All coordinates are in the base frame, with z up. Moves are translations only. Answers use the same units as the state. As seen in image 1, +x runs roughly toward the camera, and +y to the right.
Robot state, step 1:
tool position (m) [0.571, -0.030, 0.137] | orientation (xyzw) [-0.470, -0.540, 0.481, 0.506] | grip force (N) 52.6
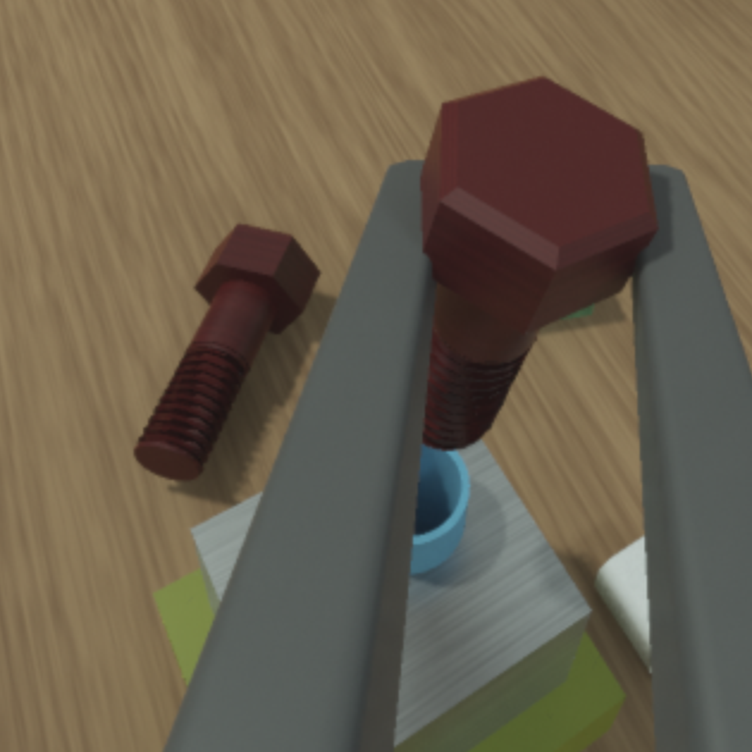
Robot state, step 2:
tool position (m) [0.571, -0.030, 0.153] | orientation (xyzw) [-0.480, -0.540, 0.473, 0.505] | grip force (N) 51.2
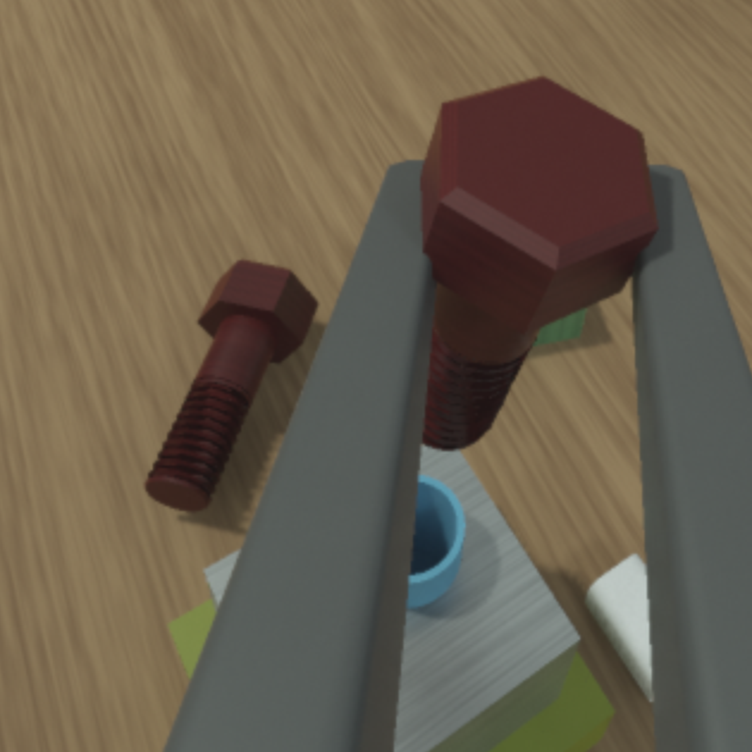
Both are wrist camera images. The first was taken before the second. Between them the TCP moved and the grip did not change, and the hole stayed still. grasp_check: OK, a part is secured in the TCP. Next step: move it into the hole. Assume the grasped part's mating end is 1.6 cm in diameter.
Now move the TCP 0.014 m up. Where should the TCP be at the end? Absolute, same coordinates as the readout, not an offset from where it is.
[0.571, -0.030, 0.167]

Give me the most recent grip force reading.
51.2 N
